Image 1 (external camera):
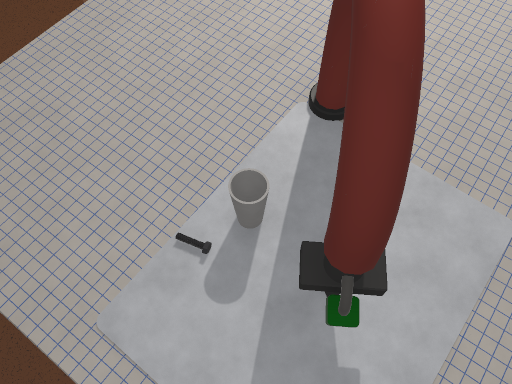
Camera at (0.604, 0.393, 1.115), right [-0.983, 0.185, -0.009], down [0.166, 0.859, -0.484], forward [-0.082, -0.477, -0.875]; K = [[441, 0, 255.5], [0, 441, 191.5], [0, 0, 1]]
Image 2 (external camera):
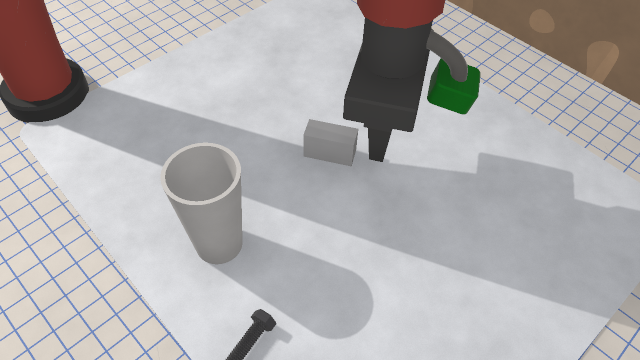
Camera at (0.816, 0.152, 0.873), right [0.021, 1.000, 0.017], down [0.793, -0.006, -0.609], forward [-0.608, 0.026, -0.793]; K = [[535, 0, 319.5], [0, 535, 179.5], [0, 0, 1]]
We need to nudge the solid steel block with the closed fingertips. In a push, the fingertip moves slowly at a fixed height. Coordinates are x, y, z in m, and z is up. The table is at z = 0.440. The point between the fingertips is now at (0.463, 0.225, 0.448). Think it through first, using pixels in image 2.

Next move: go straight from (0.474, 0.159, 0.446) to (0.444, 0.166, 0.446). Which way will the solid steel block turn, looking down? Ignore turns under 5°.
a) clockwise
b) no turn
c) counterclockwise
Center of mass: (330, 142)
Path: (313, 168) to (319, 146)
Looking along the push, its line passes 0.012 m left of the center of mass.
Pushing on the left turns it clockwise.
Answer: a
